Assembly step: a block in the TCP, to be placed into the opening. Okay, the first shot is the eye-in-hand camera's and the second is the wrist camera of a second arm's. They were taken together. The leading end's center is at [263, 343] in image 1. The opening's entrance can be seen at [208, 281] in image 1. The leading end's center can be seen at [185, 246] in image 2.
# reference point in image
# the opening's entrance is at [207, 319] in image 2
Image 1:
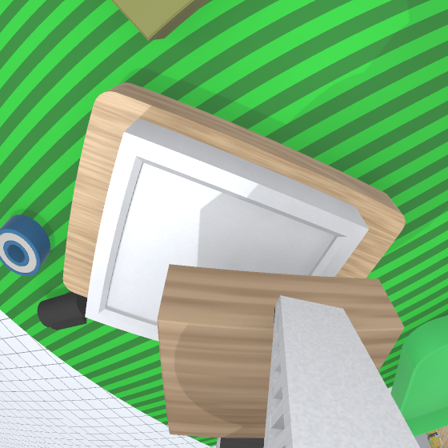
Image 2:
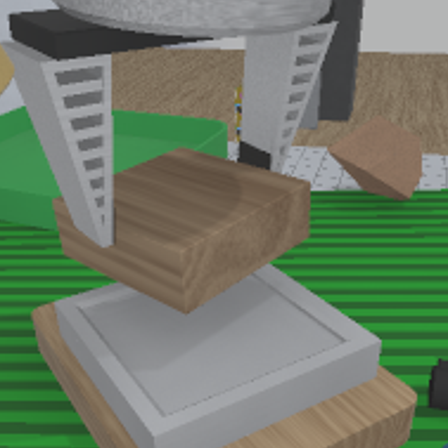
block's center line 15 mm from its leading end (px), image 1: [267, 381]
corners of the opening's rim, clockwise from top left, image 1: [140, 164], [338, 239], [255, 355], [103, 312]
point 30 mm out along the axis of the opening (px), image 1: [202, 355]
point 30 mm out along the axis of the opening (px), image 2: [204, 236]
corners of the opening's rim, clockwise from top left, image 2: [81, 304], [236, 256], [347, 336], [165, 410]
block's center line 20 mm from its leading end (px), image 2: [180, 191]
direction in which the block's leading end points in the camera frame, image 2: [0.07, 0.82, 0.57]
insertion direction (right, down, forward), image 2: [0.04, 0.83, 0.55]
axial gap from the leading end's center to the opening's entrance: 16.3 mm
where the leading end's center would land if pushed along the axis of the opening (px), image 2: [188, 288]
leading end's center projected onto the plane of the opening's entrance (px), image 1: [260, 307]
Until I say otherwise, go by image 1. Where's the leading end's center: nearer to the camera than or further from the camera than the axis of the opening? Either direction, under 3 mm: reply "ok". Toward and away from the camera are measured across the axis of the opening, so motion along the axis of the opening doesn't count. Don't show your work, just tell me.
further
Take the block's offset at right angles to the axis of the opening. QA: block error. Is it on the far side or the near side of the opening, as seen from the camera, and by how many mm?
Far side, 12.2 mm
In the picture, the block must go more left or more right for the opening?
More left
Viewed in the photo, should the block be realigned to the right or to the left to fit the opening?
Left
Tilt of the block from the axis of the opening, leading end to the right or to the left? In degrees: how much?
left, 0.8°
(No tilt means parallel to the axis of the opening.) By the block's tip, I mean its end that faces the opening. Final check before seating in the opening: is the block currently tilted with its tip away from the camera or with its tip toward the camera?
It is tilted with its tip 1.9° away from the camera.
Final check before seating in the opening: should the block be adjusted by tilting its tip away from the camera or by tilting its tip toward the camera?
It should be adjusted by tilting its tip 1.9° toward the camera.
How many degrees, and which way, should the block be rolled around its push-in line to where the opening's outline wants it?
16.1° clockwise.
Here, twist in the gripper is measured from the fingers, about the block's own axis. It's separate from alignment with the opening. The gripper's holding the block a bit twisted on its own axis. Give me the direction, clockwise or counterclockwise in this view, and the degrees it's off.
Counterclockwise, 6.7°
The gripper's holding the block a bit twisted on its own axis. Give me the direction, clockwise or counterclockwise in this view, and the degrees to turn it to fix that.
Clockwise, 6.7°
